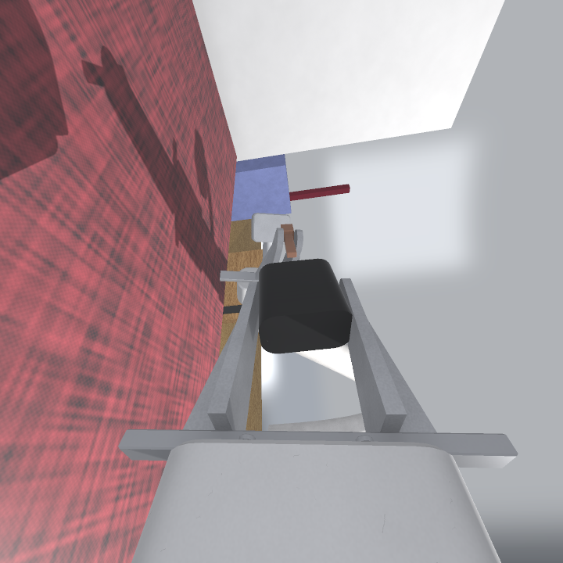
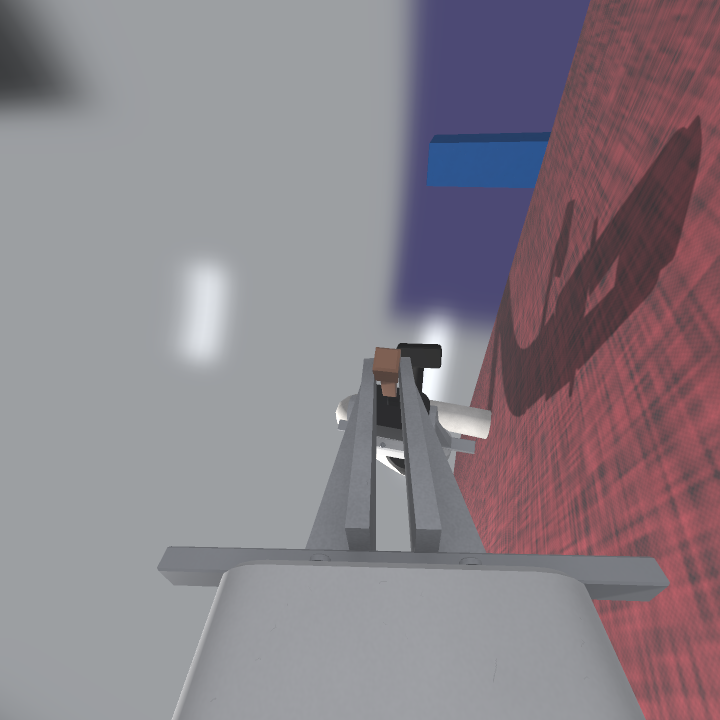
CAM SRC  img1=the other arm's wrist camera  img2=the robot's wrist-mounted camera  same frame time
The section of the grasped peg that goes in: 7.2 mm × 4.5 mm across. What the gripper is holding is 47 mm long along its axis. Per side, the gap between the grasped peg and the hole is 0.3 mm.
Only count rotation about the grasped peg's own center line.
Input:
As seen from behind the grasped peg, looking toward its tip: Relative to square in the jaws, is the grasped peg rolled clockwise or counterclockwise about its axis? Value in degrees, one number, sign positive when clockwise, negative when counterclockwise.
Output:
9
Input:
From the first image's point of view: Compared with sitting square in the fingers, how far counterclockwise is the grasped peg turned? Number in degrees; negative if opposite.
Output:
9
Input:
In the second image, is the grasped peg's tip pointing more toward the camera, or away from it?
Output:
away
